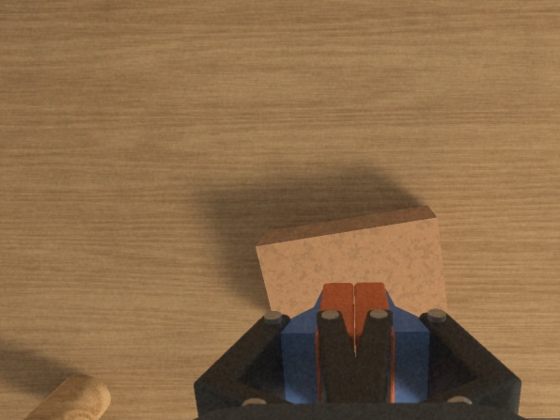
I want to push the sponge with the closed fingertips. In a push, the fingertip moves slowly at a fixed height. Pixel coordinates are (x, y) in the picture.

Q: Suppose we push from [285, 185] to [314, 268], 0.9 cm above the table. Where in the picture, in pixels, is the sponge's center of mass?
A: [354, 276]

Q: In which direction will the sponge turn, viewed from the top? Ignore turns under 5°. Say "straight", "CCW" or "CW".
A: CCW
